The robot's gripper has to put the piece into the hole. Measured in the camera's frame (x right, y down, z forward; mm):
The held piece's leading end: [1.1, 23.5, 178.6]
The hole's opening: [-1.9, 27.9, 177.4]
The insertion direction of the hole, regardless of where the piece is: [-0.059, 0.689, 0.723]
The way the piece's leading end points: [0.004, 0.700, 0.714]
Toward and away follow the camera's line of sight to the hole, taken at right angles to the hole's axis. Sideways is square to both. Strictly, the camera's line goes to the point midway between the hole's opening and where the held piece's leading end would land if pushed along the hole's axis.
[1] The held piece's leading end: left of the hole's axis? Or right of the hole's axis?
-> Right

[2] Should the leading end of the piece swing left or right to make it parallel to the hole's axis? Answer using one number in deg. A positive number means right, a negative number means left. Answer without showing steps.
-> -3.7

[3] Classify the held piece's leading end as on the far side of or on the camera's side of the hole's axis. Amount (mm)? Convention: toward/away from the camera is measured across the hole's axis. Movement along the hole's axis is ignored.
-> 4.2 mm to the far side

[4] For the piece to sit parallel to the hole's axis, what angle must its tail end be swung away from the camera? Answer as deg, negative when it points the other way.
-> -0.6
